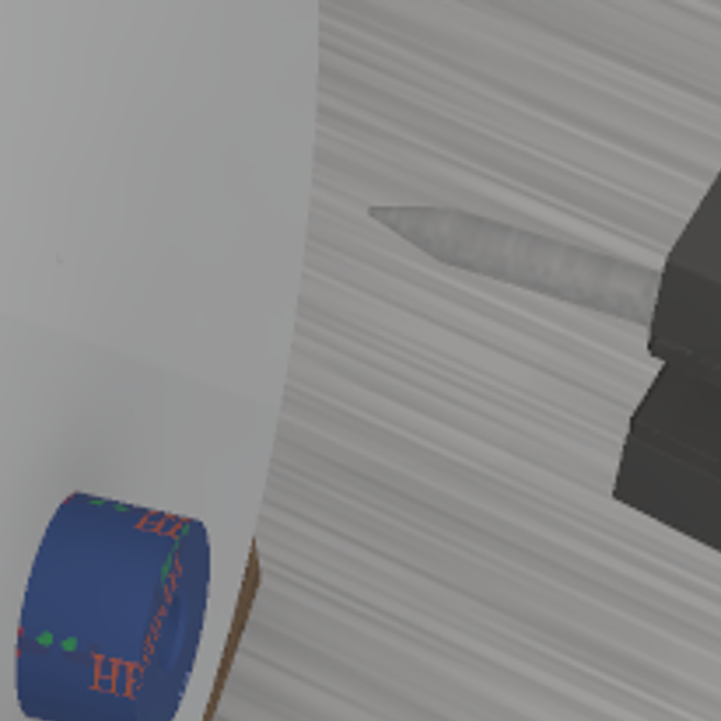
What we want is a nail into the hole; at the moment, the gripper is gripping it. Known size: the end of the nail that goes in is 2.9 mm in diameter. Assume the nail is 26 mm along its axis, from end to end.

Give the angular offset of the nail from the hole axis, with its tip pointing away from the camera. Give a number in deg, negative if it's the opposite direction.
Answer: -1

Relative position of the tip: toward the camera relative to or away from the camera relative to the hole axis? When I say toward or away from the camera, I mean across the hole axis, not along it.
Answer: Away

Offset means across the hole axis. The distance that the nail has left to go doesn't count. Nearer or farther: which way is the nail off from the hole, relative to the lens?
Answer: Farther

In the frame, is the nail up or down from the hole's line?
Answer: It's up from the line in the frame.

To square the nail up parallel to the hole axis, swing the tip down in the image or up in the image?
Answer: Down

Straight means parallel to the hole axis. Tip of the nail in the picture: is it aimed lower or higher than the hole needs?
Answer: higher
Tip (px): (369, 210)
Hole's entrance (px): (173, 633)
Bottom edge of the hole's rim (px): (165, 671)
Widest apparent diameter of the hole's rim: 77 px
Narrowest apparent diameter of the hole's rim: 19 px
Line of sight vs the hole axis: 76°
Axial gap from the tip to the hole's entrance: 2.9 mm
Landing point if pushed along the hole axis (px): (317, 199)
